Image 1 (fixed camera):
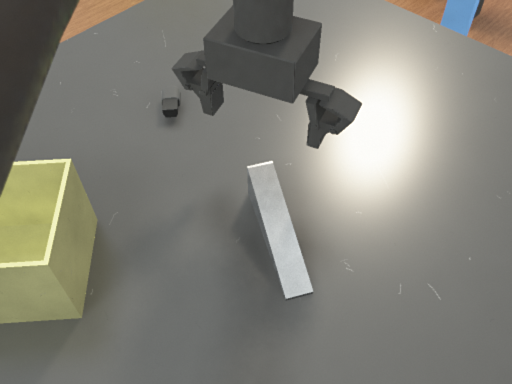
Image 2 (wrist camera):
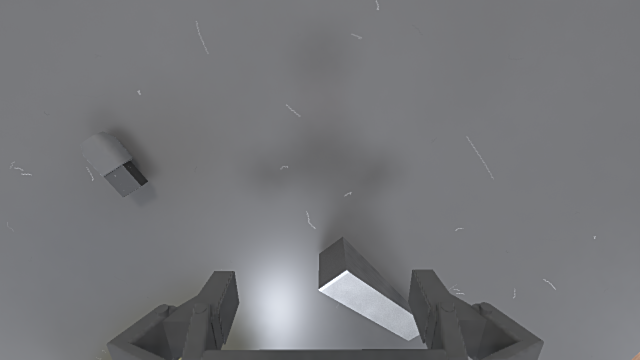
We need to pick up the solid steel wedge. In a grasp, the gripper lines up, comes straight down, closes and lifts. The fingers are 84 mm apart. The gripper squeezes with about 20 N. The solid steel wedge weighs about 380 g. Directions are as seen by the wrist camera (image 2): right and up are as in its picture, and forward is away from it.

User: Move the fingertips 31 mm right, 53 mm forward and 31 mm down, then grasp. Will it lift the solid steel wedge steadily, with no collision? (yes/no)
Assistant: no

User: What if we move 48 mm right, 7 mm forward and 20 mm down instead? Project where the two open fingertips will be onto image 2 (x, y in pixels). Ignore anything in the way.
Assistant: [334, 322] and [499, 321]

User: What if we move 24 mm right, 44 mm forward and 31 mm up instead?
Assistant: [294, 214] and [426, 212]
